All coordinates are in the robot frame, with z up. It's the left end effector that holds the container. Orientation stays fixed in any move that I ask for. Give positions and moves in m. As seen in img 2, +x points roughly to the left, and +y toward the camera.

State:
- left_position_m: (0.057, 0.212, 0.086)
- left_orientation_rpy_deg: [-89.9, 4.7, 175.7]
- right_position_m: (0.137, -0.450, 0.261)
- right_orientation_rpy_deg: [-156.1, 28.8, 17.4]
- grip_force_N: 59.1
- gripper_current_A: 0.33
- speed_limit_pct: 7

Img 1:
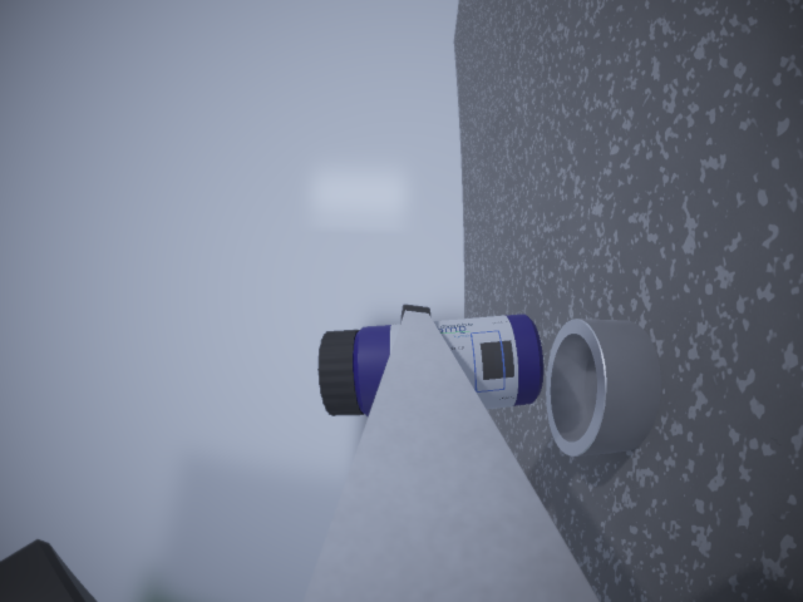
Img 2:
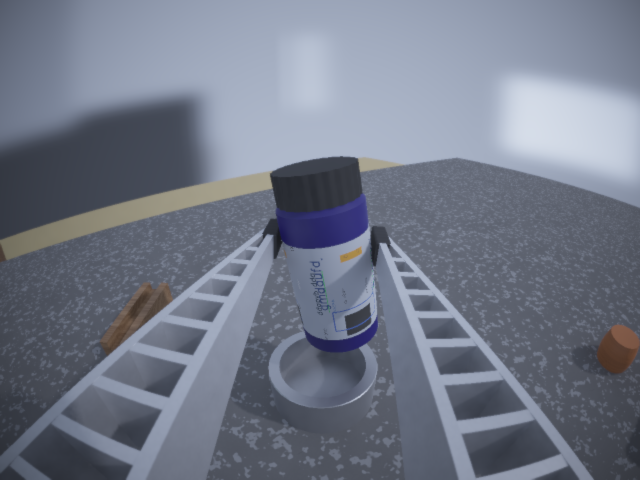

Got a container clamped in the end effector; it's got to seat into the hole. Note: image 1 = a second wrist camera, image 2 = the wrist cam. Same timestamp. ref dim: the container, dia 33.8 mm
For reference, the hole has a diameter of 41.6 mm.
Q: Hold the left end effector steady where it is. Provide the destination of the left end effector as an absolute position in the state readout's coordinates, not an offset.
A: (0.057, 0.212, 0.086)
